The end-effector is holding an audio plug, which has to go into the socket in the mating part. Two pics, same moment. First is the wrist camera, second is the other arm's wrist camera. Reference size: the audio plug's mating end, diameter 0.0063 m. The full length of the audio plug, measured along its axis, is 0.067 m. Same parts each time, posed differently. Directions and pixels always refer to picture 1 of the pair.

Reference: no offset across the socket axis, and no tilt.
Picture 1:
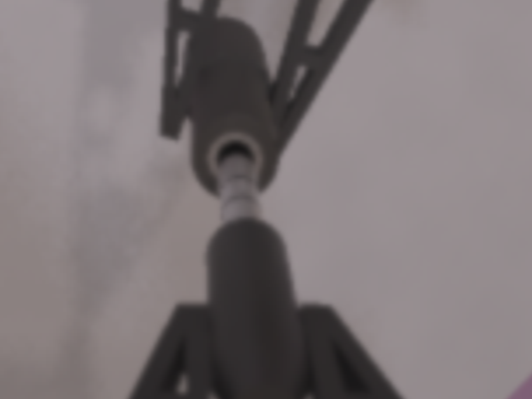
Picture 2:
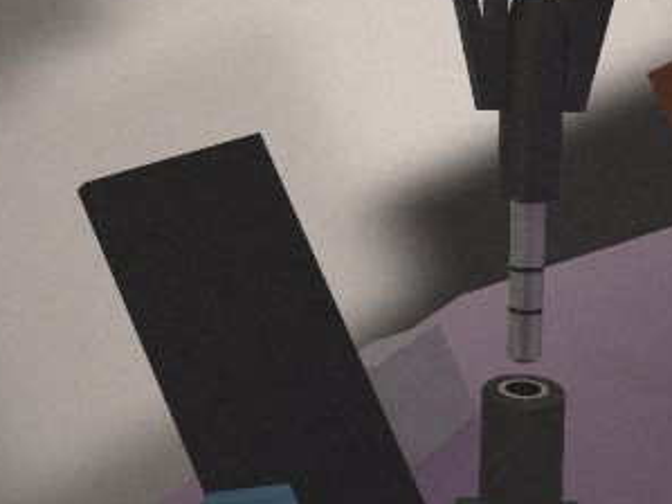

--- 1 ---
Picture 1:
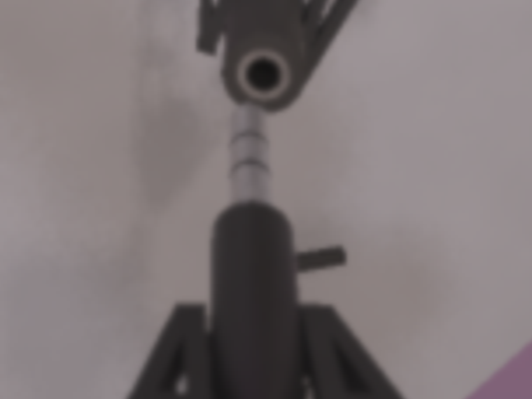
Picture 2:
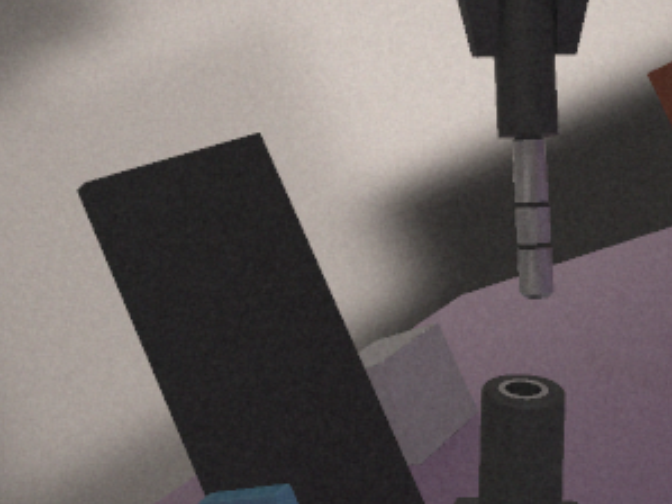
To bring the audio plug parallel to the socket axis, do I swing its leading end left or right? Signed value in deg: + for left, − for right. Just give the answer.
-2
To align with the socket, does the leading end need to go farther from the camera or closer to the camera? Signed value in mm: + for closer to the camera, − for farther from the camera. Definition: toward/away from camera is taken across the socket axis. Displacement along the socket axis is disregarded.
1
